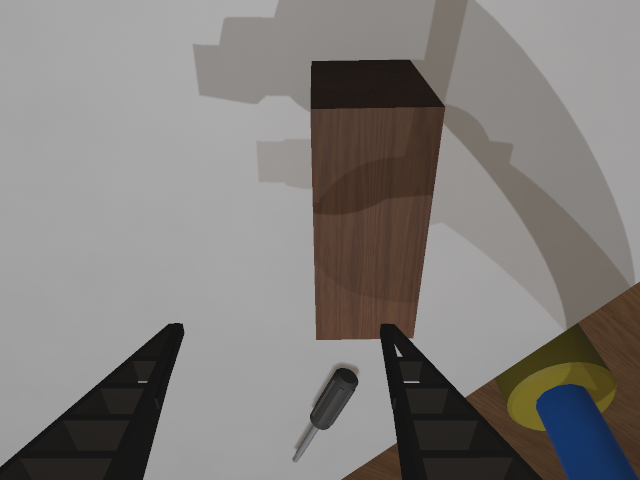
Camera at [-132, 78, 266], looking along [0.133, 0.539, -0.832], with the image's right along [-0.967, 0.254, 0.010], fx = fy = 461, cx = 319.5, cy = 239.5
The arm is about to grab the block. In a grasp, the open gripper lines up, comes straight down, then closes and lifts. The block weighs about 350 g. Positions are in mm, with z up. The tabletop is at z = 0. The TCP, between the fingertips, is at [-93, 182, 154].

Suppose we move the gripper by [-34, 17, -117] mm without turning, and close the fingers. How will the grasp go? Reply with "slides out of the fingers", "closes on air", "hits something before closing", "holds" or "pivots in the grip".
holds
